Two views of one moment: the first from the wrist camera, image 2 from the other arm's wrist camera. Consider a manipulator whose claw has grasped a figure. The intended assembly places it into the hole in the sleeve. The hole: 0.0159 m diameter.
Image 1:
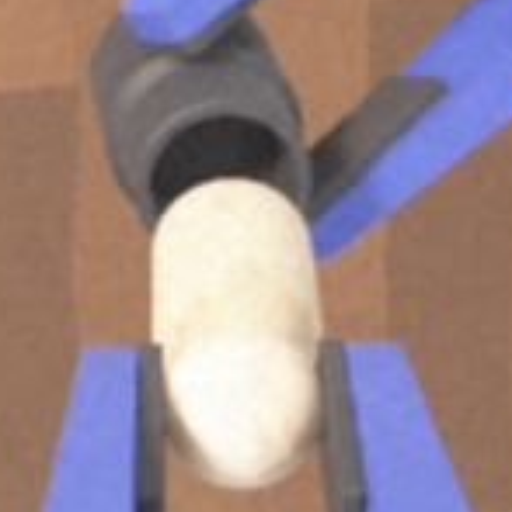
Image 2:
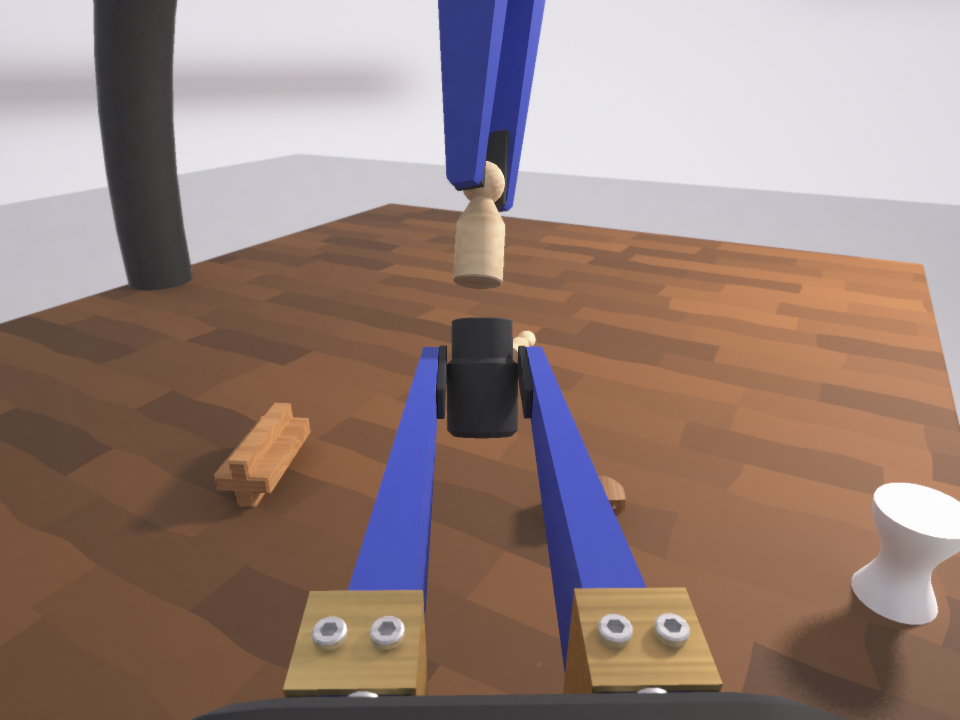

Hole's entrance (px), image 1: [224, 185]
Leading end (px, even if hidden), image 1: [232, 250]
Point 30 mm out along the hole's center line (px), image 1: [271, 306]
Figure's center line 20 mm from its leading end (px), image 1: [237, 339]
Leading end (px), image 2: [477, 282]
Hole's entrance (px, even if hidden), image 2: [482, 320]
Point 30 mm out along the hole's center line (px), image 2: [481, 225]
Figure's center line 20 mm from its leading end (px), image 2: [480, 222]
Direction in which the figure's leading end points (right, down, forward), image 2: [-0.05, 0.99, -0.15]
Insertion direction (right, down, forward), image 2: [0.00, 1.00, -0.04]
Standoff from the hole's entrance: 12.2 mm
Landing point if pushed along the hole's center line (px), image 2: [477, 321]
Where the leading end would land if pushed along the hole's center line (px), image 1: [214, 204]
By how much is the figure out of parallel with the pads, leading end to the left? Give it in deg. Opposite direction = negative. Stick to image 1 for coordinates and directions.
0
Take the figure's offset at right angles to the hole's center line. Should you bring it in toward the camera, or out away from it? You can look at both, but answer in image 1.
In toward the camera
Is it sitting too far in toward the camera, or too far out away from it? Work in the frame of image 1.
Too far out away from it
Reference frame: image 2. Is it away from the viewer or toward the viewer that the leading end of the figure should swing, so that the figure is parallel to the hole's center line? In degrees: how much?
6° away
